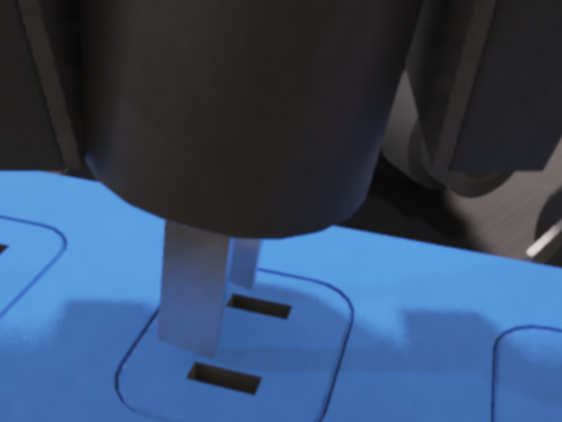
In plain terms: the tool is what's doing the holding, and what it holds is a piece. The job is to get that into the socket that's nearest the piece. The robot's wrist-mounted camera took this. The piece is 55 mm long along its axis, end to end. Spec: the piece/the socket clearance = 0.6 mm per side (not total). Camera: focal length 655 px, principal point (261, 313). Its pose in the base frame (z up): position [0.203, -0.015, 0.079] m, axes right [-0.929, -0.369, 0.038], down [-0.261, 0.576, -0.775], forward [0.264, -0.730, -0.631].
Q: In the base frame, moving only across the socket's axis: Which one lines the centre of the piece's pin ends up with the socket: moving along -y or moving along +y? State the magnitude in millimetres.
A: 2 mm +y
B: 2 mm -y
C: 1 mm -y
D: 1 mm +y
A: D
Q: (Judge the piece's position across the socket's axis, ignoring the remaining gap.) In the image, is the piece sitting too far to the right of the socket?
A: No
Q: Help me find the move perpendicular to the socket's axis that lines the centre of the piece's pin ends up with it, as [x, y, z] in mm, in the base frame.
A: [-4.6, 1.1, 0.0]
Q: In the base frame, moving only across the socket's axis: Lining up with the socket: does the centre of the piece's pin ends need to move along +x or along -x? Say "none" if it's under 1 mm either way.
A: -x
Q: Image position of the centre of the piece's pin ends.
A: (209, 311)
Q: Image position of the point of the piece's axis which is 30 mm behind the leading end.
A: (244, 42)
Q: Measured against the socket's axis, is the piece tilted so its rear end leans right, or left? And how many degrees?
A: right, 6°
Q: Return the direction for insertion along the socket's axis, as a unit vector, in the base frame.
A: [0.00, 0.00, -1.00]
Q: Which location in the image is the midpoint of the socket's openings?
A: (242, 339)
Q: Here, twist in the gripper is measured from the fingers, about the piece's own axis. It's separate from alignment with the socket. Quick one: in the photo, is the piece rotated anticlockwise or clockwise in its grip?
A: It's rotated clockwise in its grip.
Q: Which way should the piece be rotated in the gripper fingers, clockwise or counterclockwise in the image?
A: Counterclockwise
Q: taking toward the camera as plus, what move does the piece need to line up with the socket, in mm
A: +3 mm
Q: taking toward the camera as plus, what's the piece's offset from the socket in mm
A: -3 mm
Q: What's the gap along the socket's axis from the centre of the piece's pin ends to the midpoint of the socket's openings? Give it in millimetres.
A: 2 mm
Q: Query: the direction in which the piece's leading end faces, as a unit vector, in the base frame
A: [0.12, 0.00, -0.99]
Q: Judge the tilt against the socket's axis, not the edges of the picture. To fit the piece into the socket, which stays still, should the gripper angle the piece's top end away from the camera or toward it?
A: Angle the top end 3 degrees away from the camera.
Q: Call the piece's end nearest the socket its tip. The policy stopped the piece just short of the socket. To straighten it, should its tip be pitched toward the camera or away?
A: Its tip should be pitched toward the camera.
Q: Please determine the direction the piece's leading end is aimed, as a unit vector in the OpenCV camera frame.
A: [-0.15, 0.74, 0.65]
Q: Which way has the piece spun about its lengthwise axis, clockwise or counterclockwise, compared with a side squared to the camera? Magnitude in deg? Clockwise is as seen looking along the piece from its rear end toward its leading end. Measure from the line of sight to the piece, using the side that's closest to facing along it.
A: clockwise, 16°
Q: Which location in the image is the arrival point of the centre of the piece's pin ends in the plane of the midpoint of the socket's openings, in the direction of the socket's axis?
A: (209, 323)
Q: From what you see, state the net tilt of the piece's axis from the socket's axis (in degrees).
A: 7°
